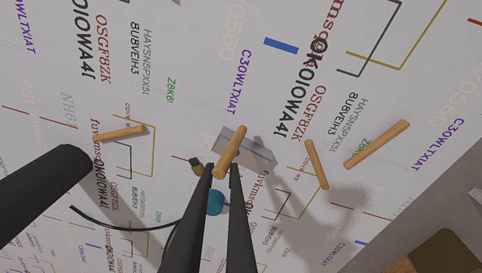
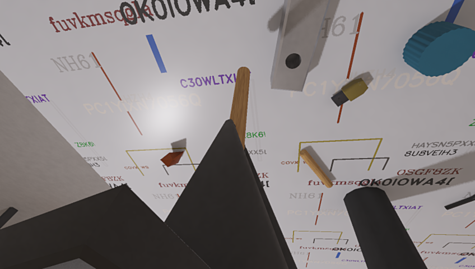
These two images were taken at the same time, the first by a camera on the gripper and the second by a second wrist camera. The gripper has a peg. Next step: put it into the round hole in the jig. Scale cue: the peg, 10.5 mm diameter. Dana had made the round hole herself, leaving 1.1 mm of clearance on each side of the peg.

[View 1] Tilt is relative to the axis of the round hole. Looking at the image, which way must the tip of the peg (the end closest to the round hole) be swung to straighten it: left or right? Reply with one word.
left

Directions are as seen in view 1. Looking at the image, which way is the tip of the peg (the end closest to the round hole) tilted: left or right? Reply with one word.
right

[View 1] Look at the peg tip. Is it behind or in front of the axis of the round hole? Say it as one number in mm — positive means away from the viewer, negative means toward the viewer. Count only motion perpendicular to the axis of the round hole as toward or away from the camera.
-40

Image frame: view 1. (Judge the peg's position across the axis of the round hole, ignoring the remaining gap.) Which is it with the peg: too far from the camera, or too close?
Too close to the camera, 40 mm.

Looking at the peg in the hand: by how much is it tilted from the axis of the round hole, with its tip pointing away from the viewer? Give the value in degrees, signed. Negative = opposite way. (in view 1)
1
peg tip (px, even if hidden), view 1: [242, 129]
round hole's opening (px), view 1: [234, 152]
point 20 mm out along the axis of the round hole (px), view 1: [232, 162]
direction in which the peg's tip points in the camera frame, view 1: [0.23, -0.45, 0.87]
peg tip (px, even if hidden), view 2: [243, 71]
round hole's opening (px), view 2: [293, 61]
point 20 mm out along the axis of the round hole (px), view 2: [296, 71]
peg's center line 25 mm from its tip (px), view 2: [241, 89]
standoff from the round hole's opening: 10 mm
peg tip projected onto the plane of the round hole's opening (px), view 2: [244, 66]
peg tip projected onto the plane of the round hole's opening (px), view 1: [243, 124]

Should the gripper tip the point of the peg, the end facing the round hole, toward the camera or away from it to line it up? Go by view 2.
Away from it

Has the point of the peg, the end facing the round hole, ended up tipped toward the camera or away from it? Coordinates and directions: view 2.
Toward the camera
